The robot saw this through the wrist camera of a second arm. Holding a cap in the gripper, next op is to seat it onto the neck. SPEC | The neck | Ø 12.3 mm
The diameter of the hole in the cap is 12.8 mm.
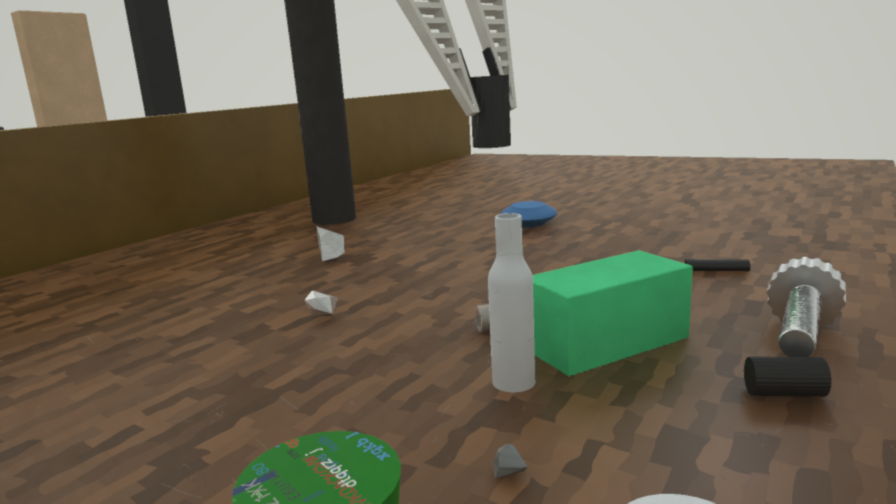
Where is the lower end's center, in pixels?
(491, 146)
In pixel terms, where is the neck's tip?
(508, 216)
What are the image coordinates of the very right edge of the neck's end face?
(521, 215)
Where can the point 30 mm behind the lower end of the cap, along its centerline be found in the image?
(489, 78)
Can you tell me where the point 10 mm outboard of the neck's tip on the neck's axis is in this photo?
(507, 194)
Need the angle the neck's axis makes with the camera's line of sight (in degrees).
77.4°
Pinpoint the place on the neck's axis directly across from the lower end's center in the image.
(505, 146)
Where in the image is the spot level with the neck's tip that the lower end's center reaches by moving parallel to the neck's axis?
(494, 214)
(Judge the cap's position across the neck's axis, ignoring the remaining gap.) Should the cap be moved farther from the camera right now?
No
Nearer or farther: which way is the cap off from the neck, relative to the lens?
Farther
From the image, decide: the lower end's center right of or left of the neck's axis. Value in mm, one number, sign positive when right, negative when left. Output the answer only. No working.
-6
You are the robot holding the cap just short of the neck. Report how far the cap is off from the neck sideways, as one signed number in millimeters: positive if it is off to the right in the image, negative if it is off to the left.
-6 mm
